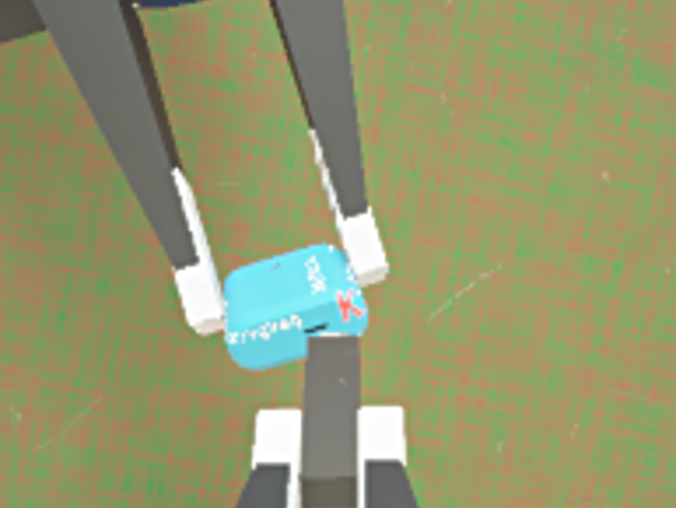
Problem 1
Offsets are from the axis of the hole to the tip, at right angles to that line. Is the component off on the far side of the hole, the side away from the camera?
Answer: No
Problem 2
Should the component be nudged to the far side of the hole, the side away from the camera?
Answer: Yes
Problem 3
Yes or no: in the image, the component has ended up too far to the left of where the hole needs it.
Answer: No
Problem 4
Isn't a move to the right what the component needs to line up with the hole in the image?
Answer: No
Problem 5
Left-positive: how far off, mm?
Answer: -3 mm
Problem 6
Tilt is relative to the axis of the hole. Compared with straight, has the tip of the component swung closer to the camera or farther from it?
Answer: closer
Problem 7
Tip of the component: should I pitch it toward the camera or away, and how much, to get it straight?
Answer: Away, 13°
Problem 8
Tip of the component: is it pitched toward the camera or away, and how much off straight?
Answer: Toward, 13°
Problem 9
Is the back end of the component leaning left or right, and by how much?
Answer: Left, 12°
